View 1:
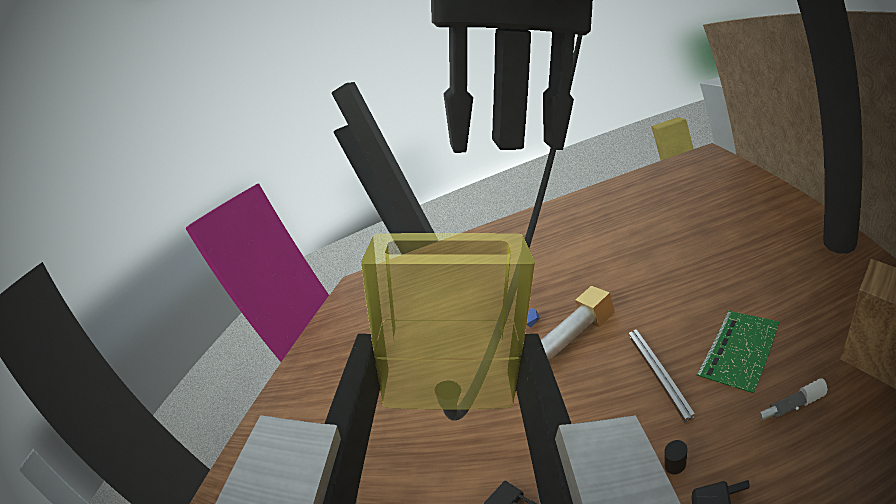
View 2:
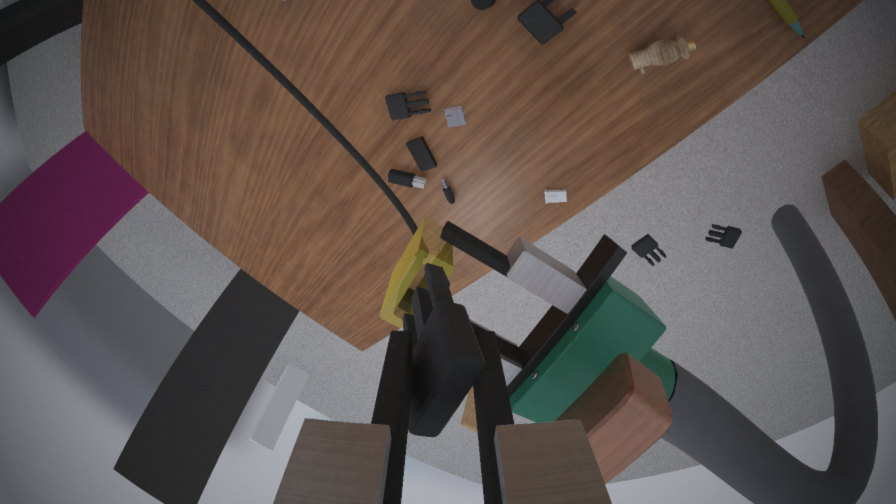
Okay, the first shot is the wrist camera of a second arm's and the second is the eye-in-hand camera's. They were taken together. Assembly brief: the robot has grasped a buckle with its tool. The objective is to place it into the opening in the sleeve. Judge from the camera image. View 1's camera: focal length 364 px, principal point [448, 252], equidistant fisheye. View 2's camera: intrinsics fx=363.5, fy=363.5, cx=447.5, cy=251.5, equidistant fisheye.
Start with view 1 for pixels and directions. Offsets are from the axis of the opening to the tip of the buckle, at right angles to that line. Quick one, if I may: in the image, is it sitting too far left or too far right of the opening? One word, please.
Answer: right
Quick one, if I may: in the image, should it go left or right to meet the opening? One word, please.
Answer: left
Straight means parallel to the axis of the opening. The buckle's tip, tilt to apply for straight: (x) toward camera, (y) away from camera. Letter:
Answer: x
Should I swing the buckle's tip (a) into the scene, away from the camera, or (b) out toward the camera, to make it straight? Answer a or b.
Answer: b
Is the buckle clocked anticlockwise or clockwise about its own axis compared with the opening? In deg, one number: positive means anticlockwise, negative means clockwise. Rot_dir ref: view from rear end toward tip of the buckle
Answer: 8
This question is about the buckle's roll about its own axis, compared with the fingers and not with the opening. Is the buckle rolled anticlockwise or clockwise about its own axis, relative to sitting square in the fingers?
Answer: Clockwise
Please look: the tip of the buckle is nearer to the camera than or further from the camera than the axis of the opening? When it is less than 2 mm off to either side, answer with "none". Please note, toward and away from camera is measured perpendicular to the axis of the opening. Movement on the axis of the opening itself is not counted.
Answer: Further
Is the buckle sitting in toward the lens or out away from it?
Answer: out
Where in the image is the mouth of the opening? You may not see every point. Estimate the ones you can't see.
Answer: [447, 247]
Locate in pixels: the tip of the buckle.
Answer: [507, 145]
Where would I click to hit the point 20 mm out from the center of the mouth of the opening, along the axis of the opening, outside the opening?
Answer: [447, 159]
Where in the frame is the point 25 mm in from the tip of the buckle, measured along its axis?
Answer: [512, 27]
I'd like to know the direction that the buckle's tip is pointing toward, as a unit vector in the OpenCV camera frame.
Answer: [0.01, 0.80, 0.60]
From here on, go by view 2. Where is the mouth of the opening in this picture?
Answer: [415, 293]
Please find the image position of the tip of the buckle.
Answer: [422, 293]
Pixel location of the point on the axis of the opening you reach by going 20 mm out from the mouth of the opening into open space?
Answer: [411, 319]
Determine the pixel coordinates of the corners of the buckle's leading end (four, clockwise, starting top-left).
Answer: [426, 262], [443, 267], [418, 322], [402, 318]
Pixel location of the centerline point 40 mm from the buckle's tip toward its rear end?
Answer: [439, 380]
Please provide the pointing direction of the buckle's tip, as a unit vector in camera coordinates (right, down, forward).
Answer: [-0.17, -0.46, 0.87]
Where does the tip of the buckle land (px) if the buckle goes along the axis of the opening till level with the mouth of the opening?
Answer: [425, 267]
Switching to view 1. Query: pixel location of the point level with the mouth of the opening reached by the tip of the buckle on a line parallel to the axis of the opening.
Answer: [501, 243]
